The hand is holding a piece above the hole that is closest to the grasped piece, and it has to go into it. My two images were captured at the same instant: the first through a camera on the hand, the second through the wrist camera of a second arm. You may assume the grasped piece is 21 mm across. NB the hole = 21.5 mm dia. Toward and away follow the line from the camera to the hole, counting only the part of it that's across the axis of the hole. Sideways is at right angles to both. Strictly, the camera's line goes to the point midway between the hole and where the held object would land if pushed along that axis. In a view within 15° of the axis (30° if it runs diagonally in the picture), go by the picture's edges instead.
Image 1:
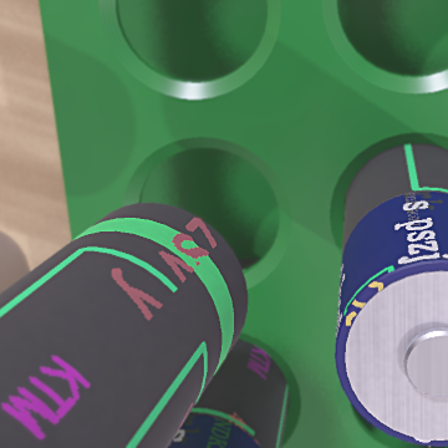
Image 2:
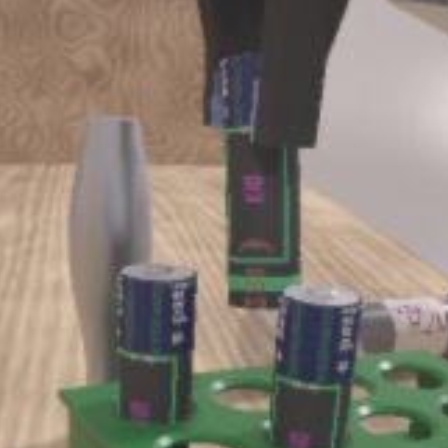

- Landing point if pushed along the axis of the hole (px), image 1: [207, 205]
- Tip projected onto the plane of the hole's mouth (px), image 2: [257, 393]
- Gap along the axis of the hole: 26.8 mm
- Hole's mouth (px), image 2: [250, 394]
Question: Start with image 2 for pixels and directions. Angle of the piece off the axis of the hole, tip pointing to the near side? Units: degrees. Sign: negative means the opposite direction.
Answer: 9
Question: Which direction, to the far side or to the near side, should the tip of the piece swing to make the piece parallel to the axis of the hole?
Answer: Far side
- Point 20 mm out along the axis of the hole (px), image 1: [175, 278]
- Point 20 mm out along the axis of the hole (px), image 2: [255, 328]
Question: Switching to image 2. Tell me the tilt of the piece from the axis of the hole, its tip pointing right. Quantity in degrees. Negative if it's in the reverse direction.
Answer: 5
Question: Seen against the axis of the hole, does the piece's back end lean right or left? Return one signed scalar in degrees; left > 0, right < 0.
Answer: 5
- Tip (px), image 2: [264, 305]
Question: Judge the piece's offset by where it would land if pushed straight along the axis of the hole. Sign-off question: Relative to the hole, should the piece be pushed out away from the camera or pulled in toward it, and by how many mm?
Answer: In toward the camera, 0.9 mm
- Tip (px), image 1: [162, 287]
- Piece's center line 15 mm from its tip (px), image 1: [98, 355]
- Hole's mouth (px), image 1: [206, 219]
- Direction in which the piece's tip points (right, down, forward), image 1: [0.23, -0.28, 0.93]
